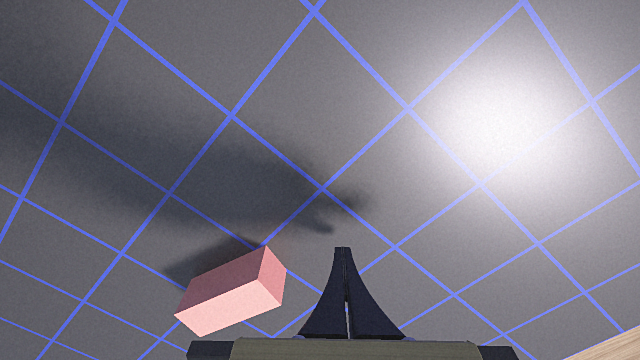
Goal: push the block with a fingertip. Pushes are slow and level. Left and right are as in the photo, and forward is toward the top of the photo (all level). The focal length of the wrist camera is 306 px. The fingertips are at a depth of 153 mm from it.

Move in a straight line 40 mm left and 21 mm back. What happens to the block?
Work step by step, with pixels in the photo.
The push goes from (342, 250) to (265, 279).
In the photo, it goes mostly left.
The center of mass is at (233, 291).
The push's line passes through the center of mass.
Pushing left, through the center of mass, slides it with almost no turn.
Answer: It slides along with almost no turn.
